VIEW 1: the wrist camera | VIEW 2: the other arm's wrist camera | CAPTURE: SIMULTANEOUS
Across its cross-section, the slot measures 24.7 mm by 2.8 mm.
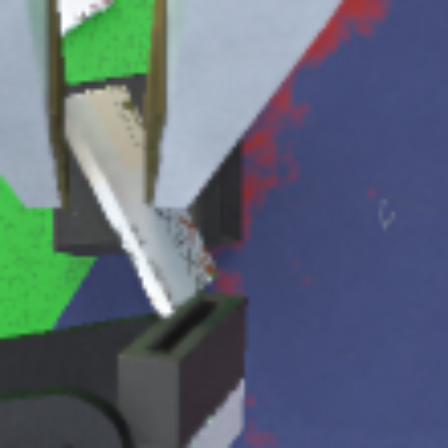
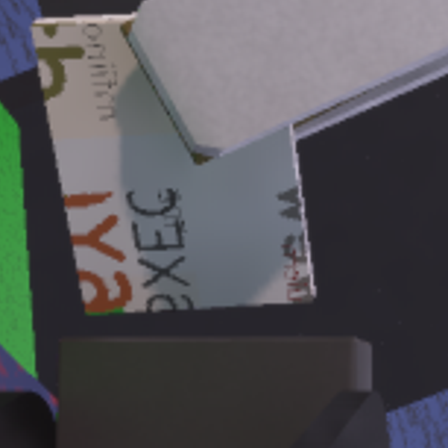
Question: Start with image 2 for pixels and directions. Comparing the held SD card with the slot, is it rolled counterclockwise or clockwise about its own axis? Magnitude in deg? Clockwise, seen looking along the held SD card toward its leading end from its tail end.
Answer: 4.2 degrees counterclockwise
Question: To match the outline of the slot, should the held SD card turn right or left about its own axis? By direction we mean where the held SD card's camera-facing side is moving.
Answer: Left
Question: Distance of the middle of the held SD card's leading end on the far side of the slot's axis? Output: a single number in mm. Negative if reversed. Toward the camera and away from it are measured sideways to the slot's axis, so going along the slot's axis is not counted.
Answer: +0.5
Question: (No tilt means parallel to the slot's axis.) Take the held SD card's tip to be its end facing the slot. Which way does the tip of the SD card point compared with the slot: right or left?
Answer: Right
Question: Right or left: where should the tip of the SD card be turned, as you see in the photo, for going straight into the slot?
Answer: left
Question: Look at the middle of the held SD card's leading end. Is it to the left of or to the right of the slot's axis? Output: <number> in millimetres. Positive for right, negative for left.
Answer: -1.8
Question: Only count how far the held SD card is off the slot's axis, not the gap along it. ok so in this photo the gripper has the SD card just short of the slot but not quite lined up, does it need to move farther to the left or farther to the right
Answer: farther to the right
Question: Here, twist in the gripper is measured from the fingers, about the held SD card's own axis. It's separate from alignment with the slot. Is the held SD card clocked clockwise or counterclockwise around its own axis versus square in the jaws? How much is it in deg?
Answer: 23.9 degrees clockwise
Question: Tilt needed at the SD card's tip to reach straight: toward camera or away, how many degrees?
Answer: Toward, 29.4°
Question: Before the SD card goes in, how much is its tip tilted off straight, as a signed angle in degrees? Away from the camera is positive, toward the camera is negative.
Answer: +29.4°
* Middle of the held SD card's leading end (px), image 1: [191, 295]
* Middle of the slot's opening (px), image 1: [186, 323]
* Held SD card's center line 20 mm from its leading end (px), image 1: [128, 171]
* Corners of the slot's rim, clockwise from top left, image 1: [147, 349], [205, 298], [222, 299], [165, 352]
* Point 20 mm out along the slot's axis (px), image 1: [188, 186]
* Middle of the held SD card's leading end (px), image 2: [201, 305]
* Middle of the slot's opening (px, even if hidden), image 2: [218, 340]
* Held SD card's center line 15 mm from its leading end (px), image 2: [180, 174]
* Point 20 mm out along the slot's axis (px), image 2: [221, 154]
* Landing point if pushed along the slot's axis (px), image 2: [201, 340]
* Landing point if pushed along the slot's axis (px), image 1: [191, 319]
